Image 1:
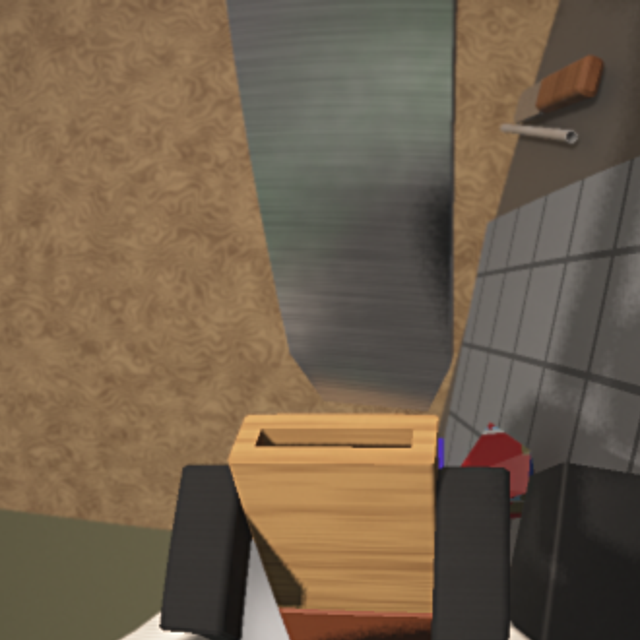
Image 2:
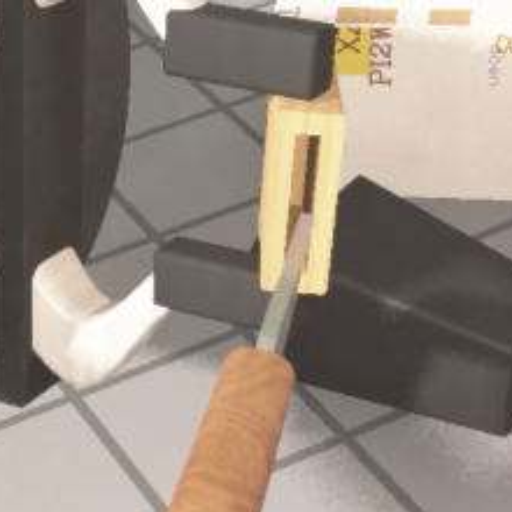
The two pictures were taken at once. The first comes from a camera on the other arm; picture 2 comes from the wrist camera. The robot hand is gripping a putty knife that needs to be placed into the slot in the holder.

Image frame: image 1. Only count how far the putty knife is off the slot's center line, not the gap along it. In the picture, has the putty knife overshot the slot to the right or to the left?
It has overshot to the right.
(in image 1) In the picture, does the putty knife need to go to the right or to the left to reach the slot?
It needs to go to the left.
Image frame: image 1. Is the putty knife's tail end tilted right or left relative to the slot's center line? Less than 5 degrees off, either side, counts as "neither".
neither
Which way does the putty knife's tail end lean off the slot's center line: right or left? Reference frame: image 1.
left
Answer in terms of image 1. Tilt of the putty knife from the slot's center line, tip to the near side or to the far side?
far side
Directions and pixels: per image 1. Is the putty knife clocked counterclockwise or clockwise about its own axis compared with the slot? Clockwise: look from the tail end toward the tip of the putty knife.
clockwise
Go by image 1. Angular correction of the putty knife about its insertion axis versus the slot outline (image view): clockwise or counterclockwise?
counterclockwise
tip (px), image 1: [375, 403]
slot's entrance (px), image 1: [333, 437]
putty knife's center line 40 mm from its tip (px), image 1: [343, 79]
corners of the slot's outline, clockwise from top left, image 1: [261, 428], [413, 429], [411, 448], [254, 447]
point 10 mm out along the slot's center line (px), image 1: [323, 373]
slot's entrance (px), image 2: [301, 205]
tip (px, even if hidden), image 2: [300, 258]
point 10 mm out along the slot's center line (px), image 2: [303, 228]
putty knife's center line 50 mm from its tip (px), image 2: [251, 408]
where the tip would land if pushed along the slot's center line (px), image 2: [299, 244]
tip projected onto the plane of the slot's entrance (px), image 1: [379, 436]
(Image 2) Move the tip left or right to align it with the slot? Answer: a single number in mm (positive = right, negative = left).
+0.8
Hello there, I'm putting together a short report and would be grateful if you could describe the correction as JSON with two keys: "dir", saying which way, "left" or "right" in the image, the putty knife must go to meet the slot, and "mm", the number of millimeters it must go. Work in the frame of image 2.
{"dir": "right", "mm": 0.8}
